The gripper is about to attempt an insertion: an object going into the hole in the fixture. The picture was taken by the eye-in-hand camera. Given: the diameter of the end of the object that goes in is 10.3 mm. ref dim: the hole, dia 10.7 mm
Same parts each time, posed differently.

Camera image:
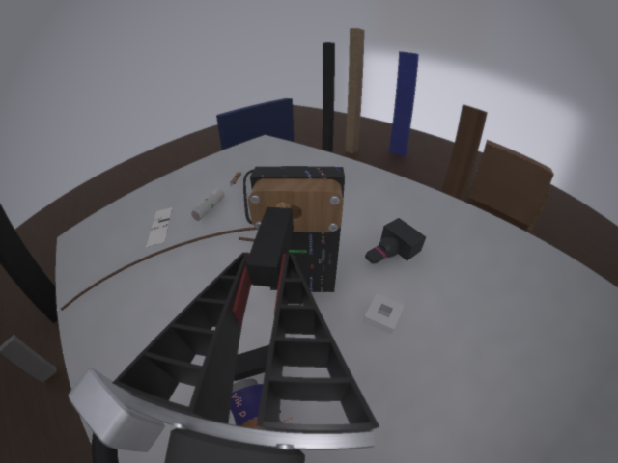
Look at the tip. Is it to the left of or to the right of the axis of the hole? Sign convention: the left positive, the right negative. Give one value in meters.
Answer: 0.0070
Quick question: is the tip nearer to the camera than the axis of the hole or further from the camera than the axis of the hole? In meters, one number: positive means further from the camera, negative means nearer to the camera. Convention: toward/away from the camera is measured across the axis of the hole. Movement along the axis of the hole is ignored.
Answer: -0.0029
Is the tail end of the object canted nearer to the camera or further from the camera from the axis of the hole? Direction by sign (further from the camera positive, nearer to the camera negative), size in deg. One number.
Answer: 4
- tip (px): (283, 208)
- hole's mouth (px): (293, 213)
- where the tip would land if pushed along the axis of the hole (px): (283, 207)
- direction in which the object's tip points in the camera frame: [0.10, -0.66, 0.74]

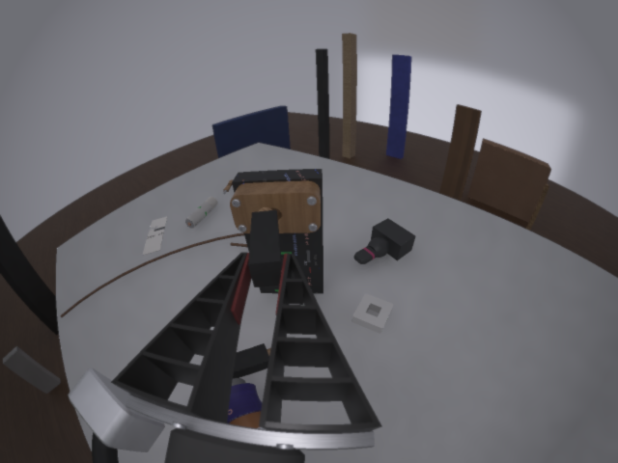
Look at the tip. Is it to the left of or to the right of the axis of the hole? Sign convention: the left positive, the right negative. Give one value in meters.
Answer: 0.0054
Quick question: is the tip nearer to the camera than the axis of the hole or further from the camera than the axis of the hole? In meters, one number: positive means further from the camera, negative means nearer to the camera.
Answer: -0.0023
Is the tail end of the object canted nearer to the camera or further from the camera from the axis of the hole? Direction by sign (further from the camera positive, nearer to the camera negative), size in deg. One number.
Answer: -4
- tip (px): (265, 213)
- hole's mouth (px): (273, 215)
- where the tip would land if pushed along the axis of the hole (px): (266, 210)
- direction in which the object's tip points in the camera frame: [-0.15, -0.59, 0.80]
